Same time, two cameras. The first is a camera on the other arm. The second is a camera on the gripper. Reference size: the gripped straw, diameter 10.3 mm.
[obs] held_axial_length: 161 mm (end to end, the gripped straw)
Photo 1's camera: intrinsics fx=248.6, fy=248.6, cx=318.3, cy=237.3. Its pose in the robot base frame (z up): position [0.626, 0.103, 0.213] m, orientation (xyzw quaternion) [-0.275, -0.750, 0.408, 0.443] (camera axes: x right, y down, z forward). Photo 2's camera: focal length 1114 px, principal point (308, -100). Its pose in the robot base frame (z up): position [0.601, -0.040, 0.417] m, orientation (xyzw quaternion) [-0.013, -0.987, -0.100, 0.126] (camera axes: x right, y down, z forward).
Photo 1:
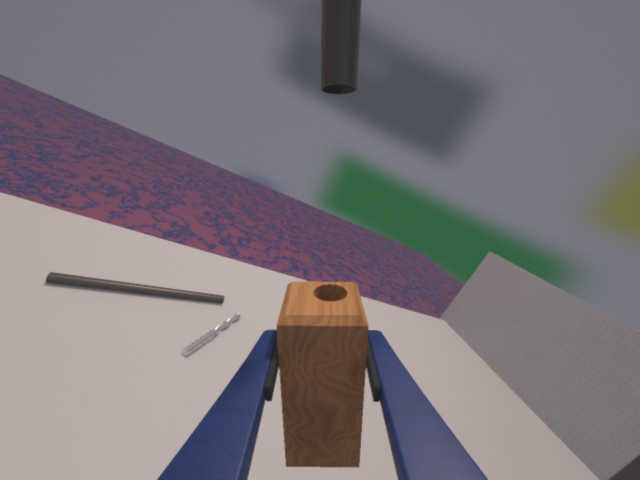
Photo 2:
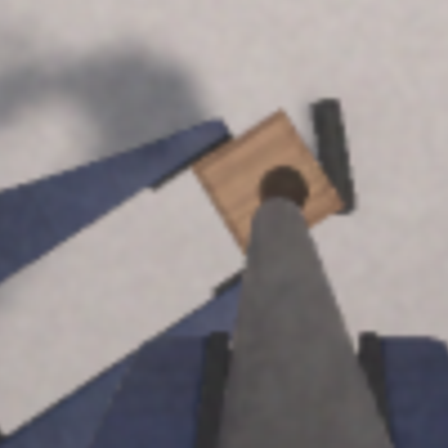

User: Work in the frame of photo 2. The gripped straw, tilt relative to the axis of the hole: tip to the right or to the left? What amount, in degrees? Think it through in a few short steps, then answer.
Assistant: Tip at (278, 226)
50 mm back along its center line: (282, 260)
If it were straight, that would be at (273, 260)
The difference has a component of 8.8 px to the right
At about 7.1 px/mm, that's 8.8 / 7.1 = 1.2 mm
Its back end leans asin(1.2 / 50) = 1° that way, so its tip points to the left
Final answer: 1° left
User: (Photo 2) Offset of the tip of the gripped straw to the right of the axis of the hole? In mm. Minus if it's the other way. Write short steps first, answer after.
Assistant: Tip at (278, 226), hole at (283, 191)
Gap along the axis ≈ 65.2 mm
Pushed straight in, it lands at (282, 201)
Its miss has a component of 0.6 px to the left
Scale that way ≈ 4.13 px/mm
Offset = 0.6 / 4.13 = 0.1 mm
Final answer: -0.1
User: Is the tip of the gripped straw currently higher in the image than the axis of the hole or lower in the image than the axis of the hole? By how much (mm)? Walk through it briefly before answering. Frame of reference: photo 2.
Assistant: Tip at (278, 226), hole at (283, 191)
Gap along the axis ≈ 65.2 mm
Pushed straight in, it lands at (282, 201)
Its miss has a component of 9.4 px toward the bottom of the picture
Scale that way ≈ 4.26 px/mm
Offset = 9.4 / 4.26 = 2.2 mm
Final answer: 2.2 mm lower
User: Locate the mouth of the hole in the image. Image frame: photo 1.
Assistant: (330, 292)
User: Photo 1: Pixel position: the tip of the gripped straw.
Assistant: (338, 89)
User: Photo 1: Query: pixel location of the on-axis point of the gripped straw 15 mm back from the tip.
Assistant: (340, 25)
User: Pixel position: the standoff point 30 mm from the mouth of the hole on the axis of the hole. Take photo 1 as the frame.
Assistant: (331, 211)
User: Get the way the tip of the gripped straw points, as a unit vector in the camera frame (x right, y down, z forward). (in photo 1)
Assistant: [-0.01, 0.96, 0.28]
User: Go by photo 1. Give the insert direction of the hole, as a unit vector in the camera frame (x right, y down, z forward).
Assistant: [0.01, 0.95, 0.30]
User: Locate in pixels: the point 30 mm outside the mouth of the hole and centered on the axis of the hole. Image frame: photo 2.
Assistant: (281, 200)
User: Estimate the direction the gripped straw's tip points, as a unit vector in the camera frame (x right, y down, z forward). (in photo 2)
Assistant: [-0.04, 0.19, 0.98]
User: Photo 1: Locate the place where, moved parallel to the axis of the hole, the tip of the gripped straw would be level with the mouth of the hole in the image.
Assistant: (335, 294)
